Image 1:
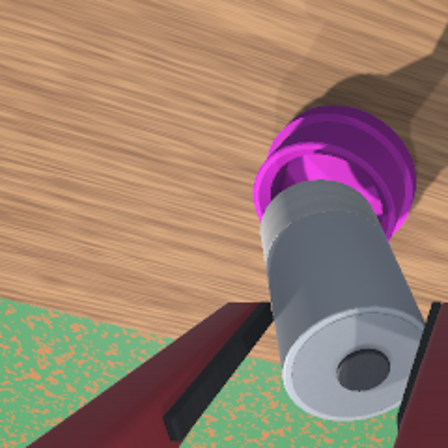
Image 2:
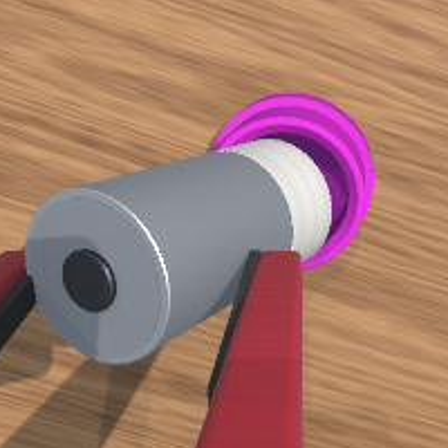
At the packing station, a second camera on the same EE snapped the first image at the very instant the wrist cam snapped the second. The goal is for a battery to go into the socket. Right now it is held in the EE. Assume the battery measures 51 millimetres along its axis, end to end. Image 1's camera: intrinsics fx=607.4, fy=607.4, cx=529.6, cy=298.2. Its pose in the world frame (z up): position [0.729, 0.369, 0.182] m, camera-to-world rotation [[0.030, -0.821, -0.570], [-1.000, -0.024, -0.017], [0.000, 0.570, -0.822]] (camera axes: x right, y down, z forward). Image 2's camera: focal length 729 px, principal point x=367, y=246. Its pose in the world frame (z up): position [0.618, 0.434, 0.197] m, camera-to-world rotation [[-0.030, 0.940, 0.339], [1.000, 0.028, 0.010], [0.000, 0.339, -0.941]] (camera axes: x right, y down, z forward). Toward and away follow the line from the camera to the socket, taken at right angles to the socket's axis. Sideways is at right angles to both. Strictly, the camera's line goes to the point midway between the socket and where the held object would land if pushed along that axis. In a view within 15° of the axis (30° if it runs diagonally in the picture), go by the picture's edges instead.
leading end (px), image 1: x=320, y=230
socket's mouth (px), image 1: x=324, y=210
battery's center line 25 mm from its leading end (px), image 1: x=338, y=289
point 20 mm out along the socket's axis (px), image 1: x=298, y=251
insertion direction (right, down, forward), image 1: [0.00, -0.57, 0.82]
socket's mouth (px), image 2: x=284, y=197
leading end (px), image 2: x=274, y=203
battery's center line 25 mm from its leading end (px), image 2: x=199, y=234
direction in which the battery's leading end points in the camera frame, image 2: [0.40, -0.26, 0.88]
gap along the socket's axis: 8.0 mm
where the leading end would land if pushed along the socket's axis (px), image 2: x=278, y=192
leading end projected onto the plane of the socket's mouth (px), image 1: x=330, y=214
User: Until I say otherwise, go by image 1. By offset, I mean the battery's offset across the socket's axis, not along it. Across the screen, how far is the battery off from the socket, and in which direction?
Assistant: 1.6 mm to the right
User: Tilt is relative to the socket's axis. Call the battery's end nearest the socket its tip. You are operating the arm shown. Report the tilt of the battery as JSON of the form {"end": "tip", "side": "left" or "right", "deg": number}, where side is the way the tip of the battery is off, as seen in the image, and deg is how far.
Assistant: {"end": "tip", "side": "left", "deg": 20}
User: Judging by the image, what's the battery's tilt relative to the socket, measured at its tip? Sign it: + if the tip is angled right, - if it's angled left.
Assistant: -20°
